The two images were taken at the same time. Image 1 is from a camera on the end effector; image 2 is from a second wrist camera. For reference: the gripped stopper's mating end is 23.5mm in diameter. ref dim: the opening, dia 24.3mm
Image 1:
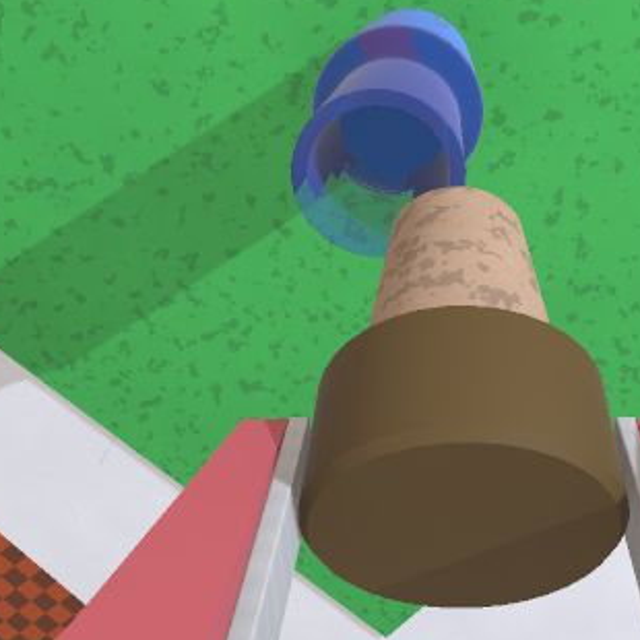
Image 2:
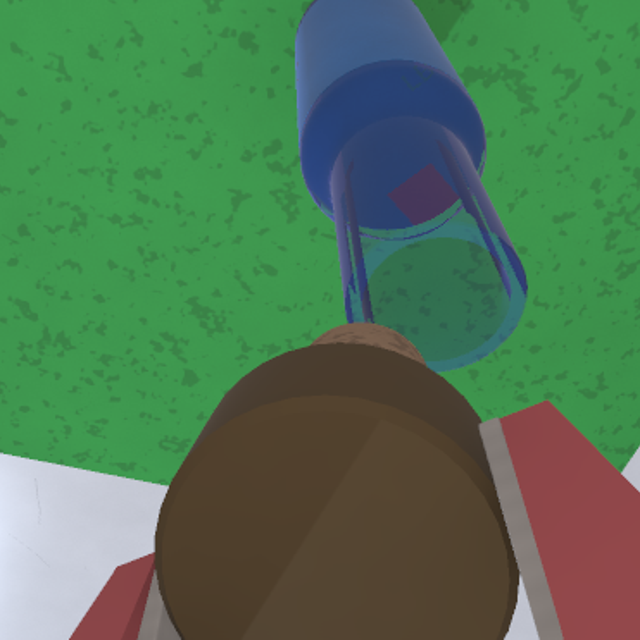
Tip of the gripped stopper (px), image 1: [457, 239]
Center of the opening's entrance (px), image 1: [378, 176]
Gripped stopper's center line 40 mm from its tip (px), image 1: [462, 491]
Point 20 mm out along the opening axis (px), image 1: [367, 213]
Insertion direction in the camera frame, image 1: [-0.01, -0.27, 0.96]
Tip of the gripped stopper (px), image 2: [362, 387]
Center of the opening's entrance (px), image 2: [436, 302]
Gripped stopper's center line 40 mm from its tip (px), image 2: [336, 545]
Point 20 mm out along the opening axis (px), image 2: [460, 382]
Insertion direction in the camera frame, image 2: [-0.04, -0.48, 0.87]
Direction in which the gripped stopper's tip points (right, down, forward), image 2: [0.11, -0.18, 0.98]
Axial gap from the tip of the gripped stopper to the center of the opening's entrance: 18.7 mm
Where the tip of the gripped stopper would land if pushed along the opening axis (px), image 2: [352, 312]
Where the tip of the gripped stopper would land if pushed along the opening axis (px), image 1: [454, 201]
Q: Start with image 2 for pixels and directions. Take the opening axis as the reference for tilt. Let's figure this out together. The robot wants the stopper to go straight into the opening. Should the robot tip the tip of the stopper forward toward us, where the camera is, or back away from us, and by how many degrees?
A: Forward toward us, 20 degrees.
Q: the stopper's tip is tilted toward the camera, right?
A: no
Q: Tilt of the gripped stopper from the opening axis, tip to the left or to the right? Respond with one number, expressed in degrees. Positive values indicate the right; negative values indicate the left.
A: 5
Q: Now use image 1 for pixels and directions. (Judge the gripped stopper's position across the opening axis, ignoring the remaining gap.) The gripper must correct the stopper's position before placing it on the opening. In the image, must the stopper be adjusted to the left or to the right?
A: To the left
